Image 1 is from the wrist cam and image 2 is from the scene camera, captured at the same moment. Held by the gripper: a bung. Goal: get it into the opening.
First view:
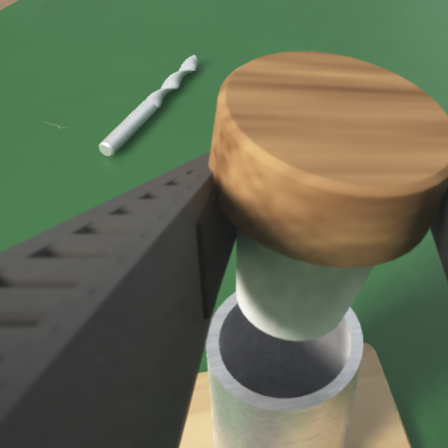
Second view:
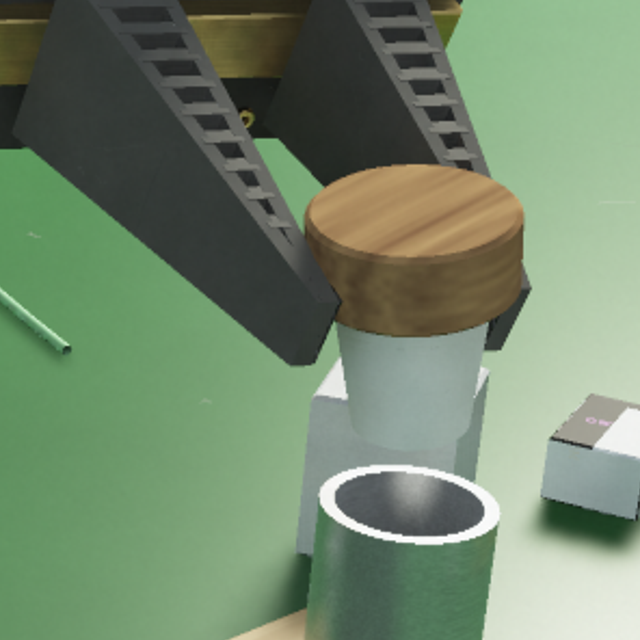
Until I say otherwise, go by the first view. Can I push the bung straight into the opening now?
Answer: No. Swing the bung's top 8° to the left and 3° toward the viewer, pivoting on its lower end. Shift the bung 0.8 mm to the left and 1.5 mm away from the viewer. Then slide it straight in.
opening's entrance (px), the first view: [285, 337]
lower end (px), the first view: [292, 294]
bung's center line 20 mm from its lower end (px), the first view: [313, 217]
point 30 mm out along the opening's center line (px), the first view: [290, 237]
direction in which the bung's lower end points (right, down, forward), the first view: [-0.22, 0.78, 0.59]
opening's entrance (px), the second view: [409, 503]
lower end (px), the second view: [410, 420]
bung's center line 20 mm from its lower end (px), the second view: [411, 322]
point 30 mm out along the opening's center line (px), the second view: [427, 352]
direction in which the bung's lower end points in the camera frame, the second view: [0.09, 0.84, 0.54]
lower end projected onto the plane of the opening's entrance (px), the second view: [400, 500]
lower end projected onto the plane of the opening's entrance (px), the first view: [289, 344]

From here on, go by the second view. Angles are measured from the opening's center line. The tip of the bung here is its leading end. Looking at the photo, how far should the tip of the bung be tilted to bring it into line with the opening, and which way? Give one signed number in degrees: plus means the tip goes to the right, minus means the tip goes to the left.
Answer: -5°

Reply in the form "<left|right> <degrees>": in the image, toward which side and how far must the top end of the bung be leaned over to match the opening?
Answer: right 5
